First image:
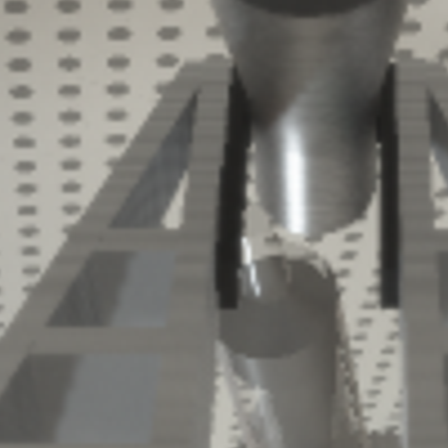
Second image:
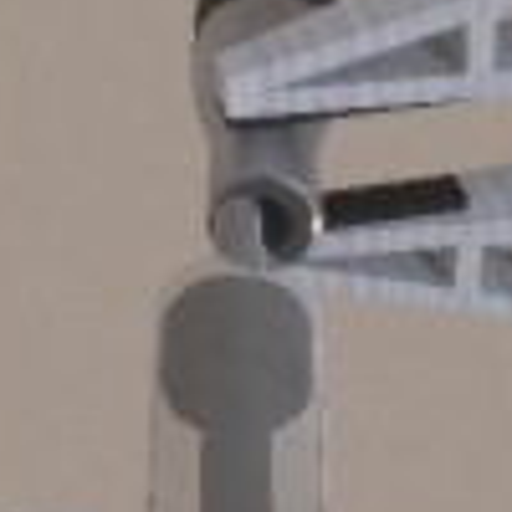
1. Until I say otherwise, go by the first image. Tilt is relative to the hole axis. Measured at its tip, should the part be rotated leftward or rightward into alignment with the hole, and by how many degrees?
Rightward, 6°
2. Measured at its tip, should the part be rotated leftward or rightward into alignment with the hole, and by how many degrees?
Rightward, 6°
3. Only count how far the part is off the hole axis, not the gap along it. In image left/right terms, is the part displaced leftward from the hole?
Yes
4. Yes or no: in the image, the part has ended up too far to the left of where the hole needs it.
Yes
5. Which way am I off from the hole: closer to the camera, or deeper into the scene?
Deeper into the scene.
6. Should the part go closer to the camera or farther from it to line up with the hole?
Closer
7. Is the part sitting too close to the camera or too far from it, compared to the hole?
Too far
